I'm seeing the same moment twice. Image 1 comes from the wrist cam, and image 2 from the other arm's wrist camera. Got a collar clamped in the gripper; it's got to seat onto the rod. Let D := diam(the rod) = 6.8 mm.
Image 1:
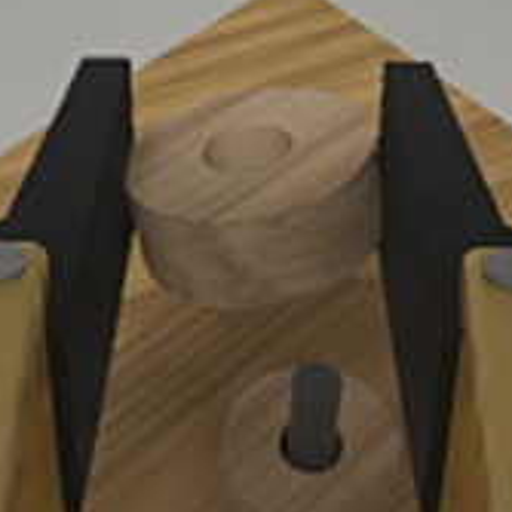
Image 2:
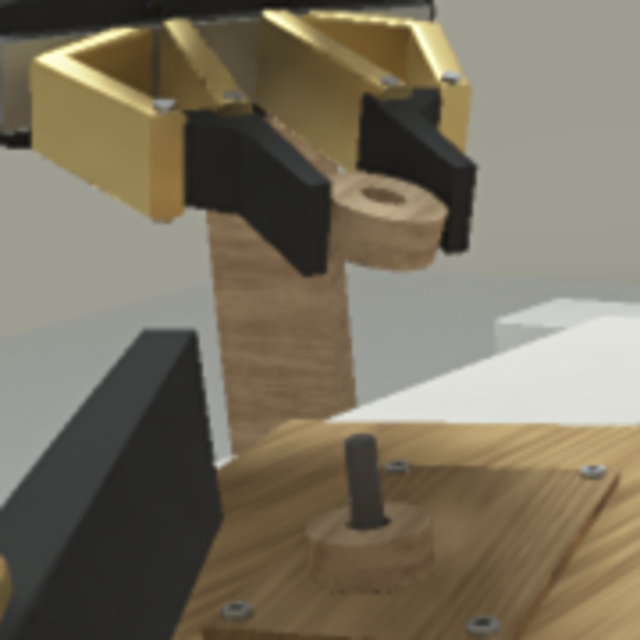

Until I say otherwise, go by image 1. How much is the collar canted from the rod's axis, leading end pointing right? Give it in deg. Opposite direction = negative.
11.1
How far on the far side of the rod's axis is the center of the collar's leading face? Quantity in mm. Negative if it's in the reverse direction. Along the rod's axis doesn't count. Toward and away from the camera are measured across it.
-4.0
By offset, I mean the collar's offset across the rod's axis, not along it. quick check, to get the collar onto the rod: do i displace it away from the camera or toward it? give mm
away from the camera, 4.0 mm
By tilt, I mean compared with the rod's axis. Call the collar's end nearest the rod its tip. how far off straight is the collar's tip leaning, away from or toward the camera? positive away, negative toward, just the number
-18.0°
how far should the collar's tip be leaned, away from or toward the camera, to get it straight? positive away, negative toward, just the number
+18.0°
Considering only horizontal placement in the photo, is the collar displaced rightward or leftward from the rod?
It's displaced leftward.
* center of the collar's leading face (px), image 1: [263, 232]
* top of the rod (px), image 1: [317, 381]
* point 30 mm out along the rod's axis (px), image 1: [330, 245]
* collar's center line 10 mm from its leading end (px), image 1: [247, 151]
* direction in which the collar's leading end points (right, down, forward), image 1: [0.16, 0.85, 0.50]
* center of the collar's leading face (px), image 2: [371, 245]
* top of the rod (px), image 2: [359, 437]
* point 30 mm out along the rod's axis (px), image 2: [346, 287]
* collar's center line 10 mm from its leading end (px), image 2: [383, 198]
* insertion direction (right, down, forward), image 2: [0.04, 0.96, 0.29]
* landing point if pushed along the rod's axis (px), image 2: [386, 426]
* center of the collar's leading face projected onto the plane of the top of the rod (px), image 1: [259, 404]
